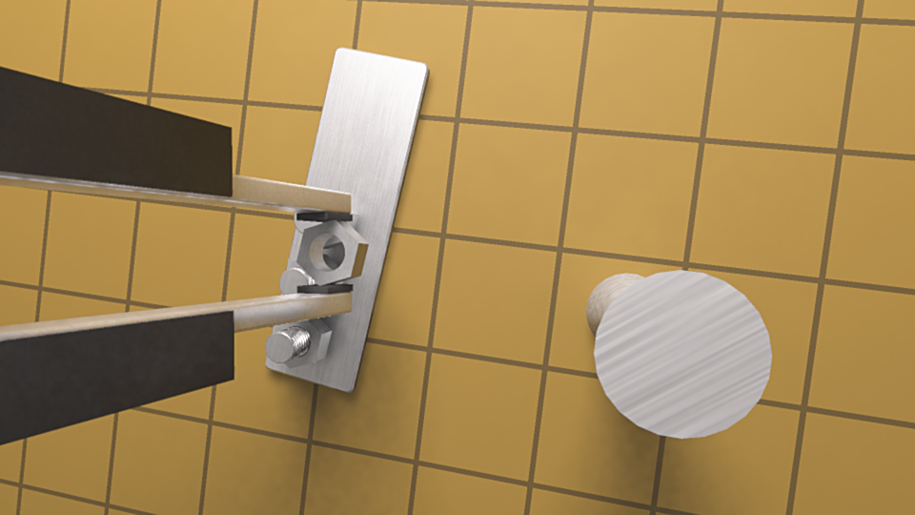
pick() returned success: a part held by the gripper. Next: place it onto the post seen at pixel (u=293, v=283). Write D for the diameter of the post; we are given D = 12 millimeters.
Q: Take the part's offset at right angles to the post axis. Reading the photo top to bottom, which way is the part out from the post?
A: Toward the top
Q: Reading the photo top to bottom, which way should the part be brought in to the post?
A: Toward the bottom
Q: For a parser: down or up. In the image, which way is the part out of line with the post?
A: up
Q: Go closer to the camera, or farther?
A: Farther.
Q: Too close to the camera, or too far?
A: Too close.
